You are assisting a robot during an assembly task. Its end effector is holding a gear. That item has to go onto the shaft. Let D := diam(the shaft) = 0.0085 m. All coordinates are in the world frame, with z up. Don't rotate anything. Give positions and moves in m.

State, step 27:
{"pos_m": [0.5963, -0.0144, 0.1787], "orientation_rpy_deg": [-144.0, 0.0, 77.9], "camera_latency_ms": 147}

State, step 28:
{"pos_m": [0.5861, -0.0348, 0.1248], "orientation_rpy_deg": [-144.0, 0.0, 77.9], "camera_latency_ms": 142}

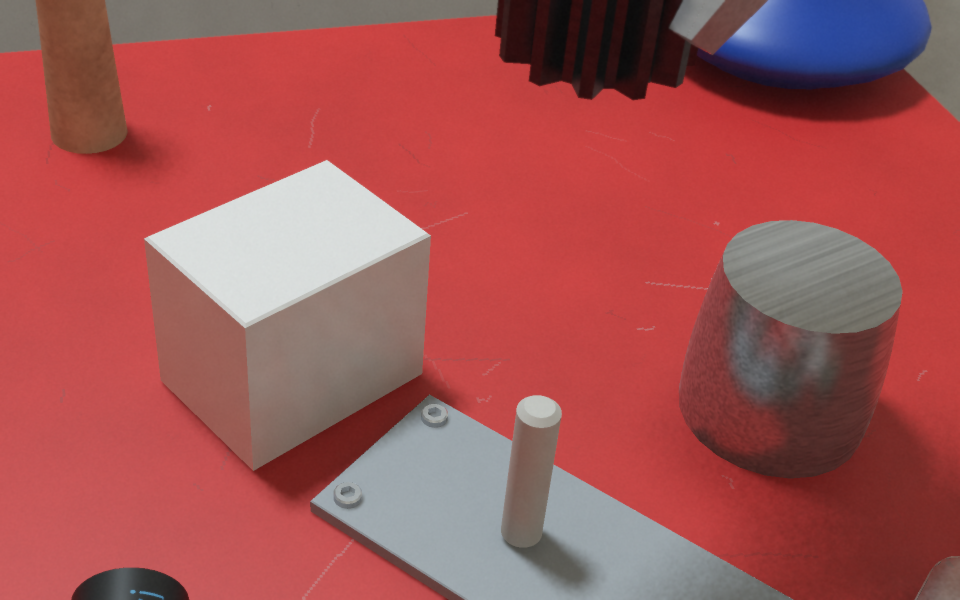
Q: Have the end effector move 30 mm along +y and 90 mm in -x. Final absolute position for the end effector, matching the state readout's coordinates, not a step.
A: [0.4961, -0.0048, 0.1248]
